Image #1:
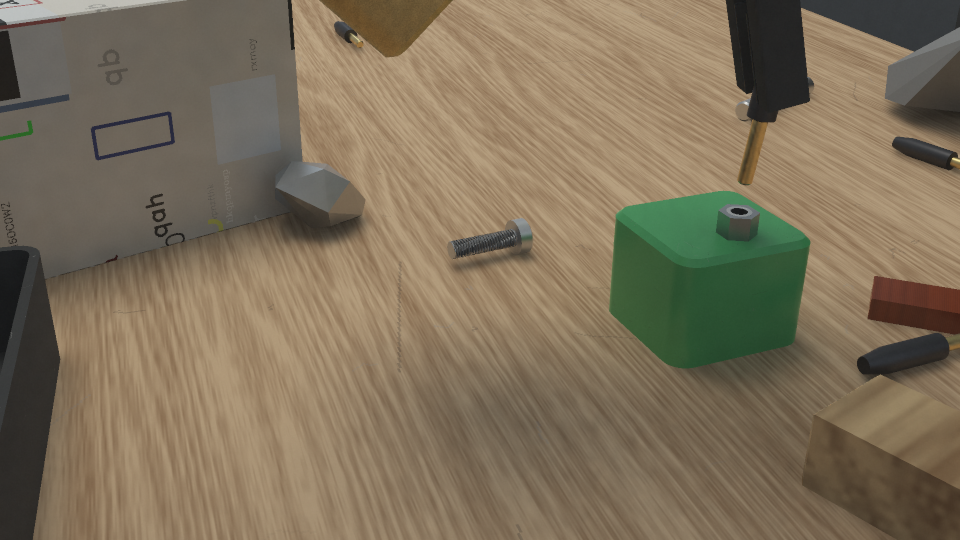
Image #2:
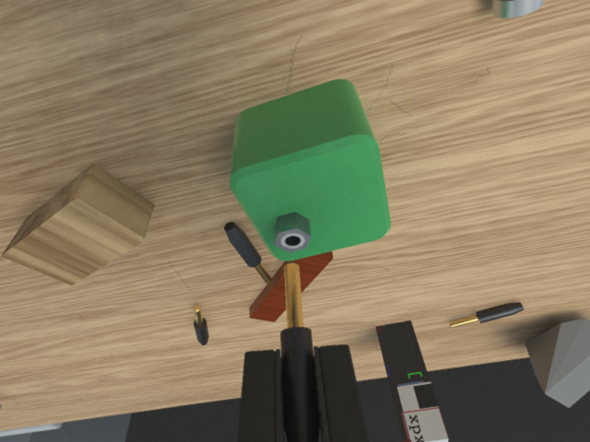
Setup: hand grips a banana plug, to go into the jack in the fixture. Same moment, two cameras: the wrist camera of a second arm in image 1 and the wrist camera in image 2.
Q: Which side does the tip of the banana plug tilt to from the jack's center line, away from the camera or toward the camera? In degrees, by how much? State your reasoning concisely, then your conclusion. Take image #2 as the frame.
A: If it were straight, the banana plug would be seen about 54° from end-on
It's seen about 62° from end-on
Its rear end leans 62 - 54 = 8° away from the camera, so its tip points toward the camera
Answer: Toward, 8°
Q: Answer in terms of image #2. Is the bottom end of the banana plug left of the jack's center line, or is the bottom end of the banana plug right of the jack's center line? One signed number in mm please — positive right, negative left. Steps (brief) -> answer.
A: Tip at (291,265), jack at (292,240)
Gap along the axis ≈ 8.4 mm
Pushed straight in, it lands at (289,241)
Its miss has a component of 3.1 px left
Scale that way ≈ 3.5 px/mm
Offset = 3.1 / 3.5 = 0.9 mm
Answer: -0.9
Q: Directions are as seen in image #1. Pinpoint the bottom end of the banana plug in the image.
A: (744,183)
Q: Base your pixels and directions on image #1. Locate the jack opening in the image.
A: (739,211)
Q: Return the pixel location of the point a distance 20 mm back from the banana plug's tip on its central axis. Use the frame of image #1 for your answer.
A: (763,110)
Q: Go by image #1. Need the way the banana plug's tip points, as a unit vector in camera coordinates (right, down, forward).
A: [-0.14, 0.89, 0.43]
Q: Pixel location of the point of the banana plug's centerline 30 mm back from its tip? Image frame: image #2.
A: (299,387)
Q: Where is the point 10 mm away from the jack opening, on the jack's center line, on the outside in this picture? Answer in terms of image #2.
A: (295,269)
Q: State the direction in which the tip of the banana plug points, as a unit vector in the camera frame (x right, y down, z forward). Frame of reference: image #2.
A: [-0.06, -0.81, 0.58]
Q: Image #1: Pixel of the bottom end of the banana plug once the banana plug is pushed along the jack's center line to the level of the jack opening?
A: (740,212)
